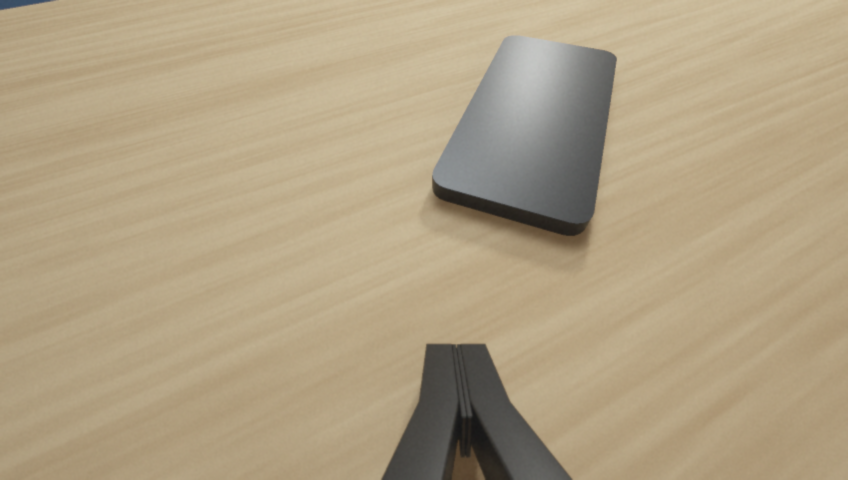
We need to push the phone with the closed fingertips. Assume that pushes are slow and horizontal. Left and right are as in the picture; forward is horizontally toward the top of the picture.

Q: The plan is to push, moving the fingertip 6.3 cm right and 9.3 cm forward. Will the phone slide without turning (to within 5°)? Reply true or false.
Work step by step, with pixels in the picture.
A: The push goes from (455, 359) to (569, 171).
In the picture, it goes mostly up.
The center of mass is at (536, 113).
The push's line passes right of the center of mass.
Pushing up, right of the center of mass, turns it counterclockwise.
Answer: false

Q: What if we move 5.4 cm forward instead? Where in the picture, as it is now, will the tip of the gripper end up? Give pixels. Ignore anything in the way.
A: (449, 234)
